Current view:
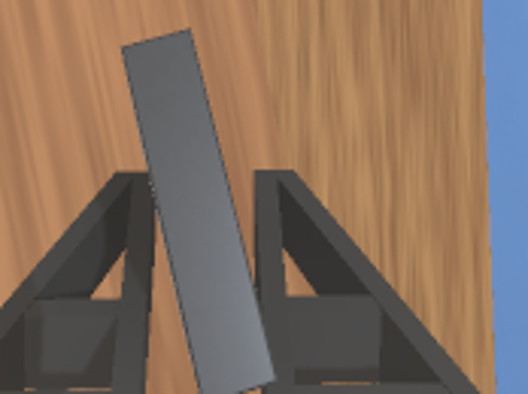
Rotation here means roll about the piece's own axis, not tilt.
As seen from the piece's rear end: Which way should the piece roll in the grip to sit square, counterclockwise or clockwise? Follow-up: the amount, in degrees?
15° clockwise

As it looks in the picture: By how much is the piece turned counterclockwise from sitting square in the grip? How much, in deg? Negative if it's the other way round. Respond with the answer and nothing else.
+15

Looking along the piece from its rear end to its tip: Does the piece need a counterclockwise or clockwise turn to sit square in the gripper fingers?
clockwise

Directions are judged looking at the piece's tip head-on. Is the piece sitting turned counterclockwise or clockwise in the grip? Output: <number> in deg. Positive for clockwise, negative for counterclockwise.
+15
